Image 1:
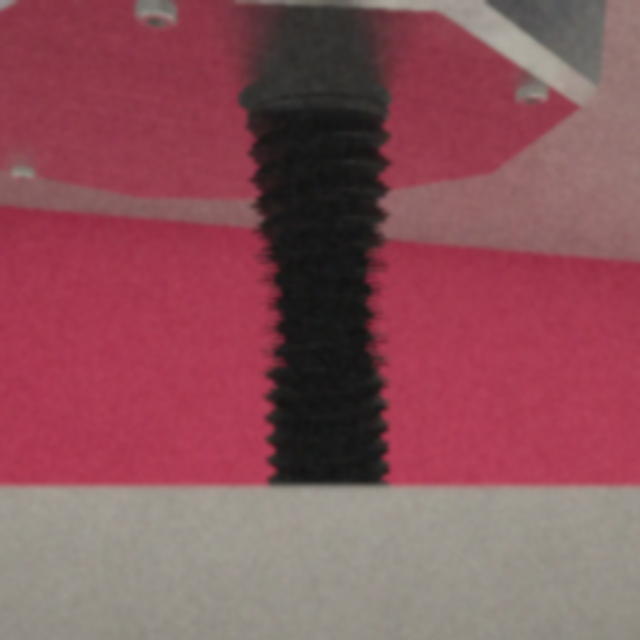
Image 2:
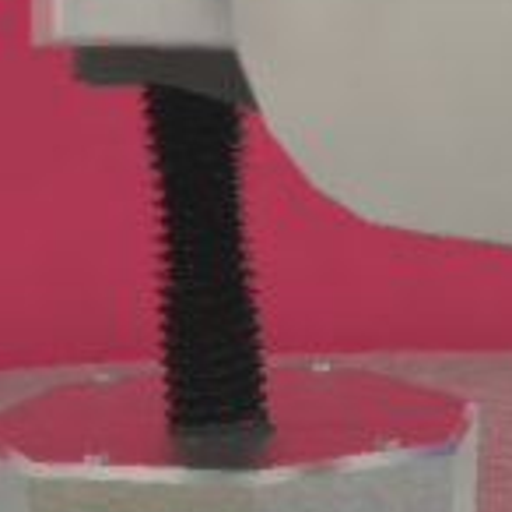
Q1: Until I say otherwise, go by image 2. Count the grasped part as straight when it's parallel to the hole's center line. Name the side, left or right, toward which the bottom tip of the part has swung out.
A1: right
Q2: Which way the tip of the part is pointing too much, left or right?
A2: It points too much to the right.
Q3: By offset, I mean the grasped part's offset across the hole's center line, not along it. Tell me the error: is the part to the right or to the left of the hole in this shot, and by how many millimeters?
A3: To the left, 1 millimeter
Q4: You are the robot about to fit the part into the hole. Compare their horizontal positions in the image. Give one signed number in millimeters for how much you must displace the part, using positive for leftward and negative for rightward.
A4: -1 mm
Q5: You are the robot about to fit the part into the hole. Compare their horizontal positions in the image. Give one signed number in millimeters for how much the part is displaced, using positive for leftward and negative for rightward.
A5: +1 mm
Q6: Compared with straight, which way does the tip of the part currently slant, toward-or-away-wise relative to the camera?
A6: Toward the camera
